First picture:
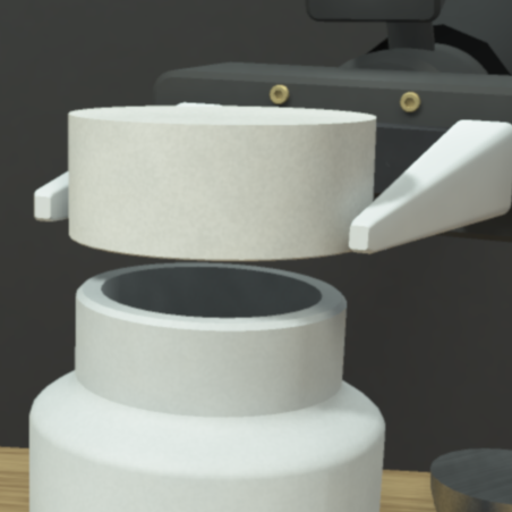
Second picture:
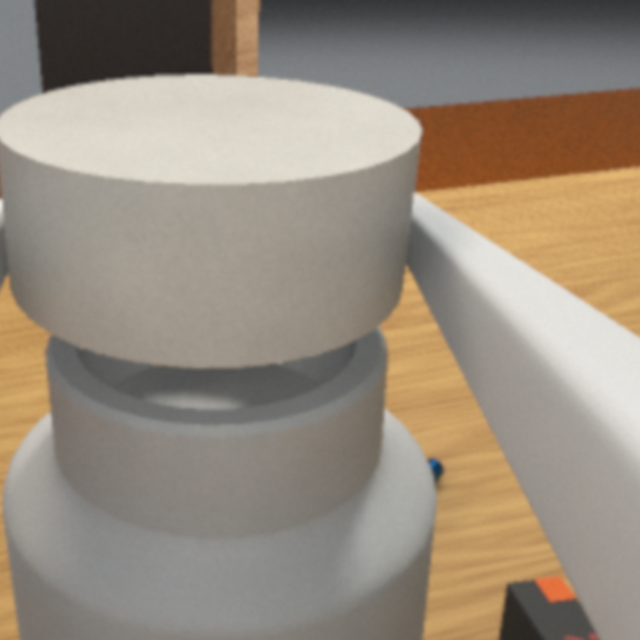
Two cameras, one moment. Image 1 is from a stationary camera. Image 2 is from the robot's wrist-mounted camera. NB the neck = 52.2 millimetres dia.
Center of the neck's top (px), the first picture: (211, 290)
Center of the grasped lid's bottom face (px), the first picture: (219, 235)
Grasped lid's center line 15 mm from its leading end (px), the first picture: (221, 156)
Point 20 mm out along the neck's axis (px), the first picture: (214, 187)
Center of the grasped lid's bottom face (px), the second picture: (205, 267)
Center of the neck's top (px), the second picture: (215, 333)
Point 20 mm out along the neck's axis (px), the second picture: (213, 210)
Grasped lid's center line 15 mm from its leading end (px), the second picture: (206, 172)
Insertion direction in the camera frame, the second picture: [0.03, 0.93, 0.36]
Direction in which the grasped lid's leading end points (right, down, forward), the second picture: [0.00, 0.92, 0.39]
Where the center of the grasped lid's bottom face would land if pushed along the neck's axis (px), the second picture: (206, 332)
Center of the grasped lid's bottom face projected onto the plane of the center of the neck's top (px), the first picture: (217, 291)
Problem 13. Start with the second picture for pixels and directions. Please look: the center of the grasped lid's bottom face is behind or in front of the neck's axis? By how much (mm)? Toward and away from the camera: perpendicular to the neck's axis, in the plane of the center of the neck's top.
0.1 mm behind
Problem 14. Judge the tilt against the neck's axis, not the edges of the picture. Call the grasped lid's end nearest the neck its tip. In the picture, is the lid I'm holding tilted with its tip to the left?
Yes
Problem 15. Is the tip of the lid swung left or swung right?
It's swung left.
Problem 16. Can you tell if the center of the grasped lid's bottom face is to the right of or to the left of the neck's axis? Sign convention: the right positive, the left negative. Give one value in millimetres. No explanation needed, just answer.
-1.3
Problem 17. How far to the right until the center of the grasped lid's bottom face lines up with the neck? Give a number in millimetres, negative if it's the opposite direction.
+1.3
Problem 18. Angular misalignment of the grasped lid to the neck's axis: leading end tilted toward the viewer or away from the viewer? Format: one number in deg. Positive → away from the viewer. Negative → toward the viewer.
+2
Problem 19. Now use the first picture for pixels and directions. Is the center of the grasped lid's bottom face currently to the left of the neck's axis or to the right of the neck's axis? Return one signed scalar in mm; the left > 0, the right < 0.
-1.2
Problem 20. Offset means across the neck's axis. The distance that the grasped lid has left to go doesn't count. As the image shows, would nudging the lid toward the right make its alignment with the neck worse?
Yes
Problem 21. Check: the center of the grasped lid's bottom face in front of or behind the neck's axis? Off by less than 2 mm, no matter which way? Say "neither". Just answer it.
neither
